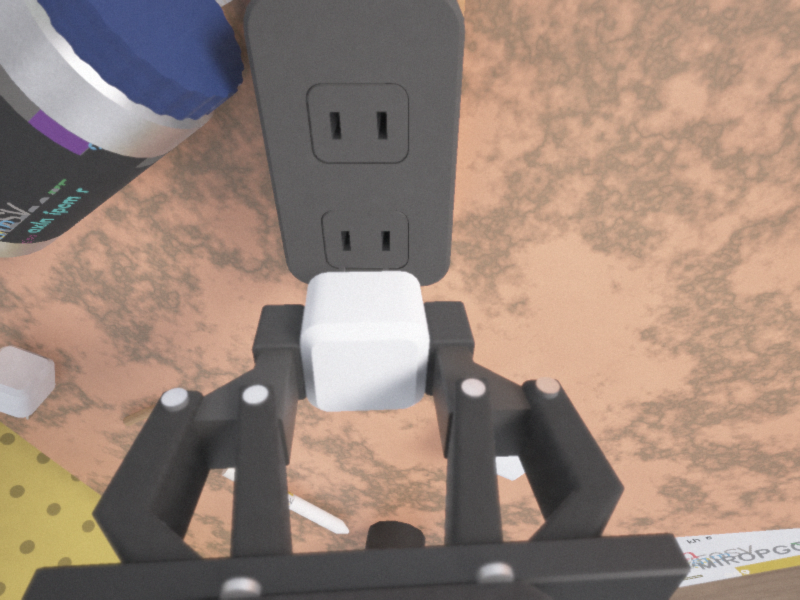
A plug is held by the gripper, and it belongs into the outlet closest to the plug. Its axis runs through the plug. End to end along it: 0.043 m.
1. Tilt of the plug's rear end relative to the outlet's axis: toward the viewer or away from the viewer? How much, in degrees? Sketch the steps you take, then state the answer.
If it were straight, the plug would be seen about 36° from end-on
It's seen about 33° from end-on
Its rear end leans 36 - 33 = 3° toward the viewer, so its tip points away from the viewer
Answer: toward, 3°
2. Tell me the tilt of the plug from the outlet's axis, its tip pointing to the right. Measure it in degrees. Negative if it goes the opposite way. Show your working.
Tip at (363, 272)
30 mm back along its center line: (365, 339)
If it were straight, that would be at (354, 343)
The difference has a component of 10.1 px to the right
At about 4.03 px/mm, that's 10.1 / 4.03 = 2.5 mm
Its rear end leans asin(2.5 / 30) = 5° that way, so its tip points to the left
Answer: -5
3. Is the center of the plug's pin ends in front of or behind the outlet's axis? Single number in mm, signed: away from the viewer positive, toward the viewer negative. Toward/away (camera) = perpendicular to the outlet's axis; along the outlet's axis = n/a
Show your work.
Tip at (363, 272), outlet at (365, 241)
Gap along the axis ≈ 15.9 mm
Pushed straight in, it lands at (367, 243)
Its miss has a component of 2.6 px away from the viewer
Scale that way ≈ 2.65 px/mm
Offset = 2.6 / 2.65 = 1.0 mm
Answer: 1.0
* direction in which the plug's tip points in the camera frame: [-0.07, -0.59, 0.80]
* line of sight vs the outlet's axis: 33°
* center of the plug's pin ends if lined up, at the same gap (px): (361, 269)
